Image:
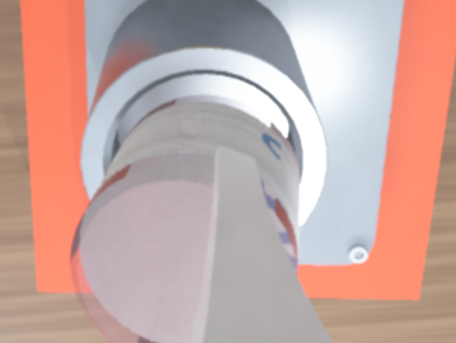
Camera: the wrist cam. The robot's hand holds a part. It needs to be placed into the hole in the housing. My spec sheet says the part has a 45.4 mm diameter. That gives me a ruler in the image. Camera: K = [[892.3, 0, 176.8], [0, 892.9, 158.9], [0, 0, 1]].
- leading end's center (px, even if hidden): [208, 180]
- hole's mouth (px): [203, 165]
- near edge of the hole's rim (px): [200, 77]
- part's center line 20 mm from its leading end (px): [198, 214]
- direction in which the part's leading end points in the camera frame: [0.14, -0.36, 0.92]
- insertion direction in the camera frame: [0.01, -0.42, 0.91]
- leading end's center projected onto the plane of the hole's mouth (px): [207, 167]
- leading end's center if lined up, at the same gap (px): [203, 177]
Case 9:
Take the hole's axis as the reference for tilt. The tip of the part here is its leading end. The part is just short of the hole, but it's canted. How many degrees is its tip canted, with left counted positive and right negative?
-7°
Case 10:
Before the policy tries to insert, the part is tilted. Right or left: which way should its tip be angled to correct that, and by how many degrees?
Left, 7 degrees
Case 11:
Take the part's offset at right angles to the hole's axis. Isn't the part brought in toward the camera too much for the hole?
No
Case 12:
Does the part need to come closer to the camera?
Yes.
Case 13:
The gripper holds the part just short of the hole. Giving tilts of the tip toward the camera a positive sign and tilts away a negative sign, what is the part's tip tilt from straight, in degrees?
-3°
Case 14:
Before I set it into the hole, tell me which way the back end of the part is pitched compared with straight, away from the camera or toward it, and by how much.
Toward the camera by 3°
